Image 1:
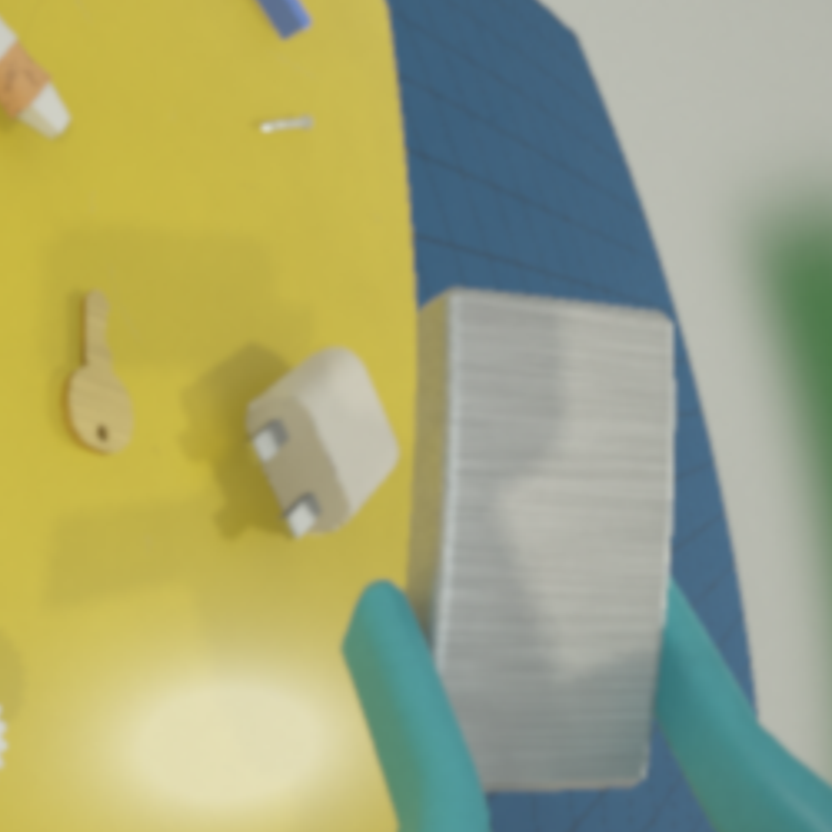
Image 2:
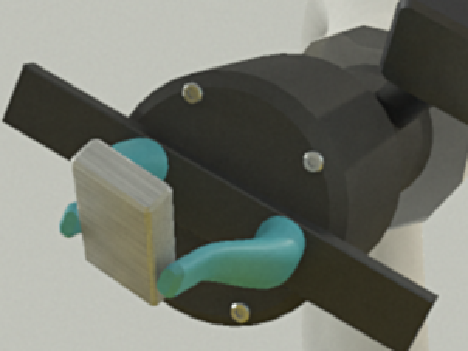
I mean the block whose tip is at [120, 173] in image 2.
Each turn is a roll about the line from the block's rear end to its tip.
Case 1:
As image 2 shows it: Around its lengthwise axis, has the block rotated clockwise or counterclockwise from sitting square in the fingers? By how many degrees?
clockwise, 6°
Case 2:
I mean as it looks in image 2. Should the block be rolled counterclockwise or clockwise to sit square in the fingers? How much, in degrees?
counterclockwise, 6°
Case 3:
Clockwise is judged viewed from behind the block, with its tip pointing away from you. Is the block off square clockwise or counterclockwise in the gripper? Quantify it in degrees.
counterclockwise, 6°
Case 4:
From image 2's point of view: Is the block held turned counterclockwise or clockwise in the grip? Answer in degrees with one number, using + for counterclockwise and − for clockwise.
-6
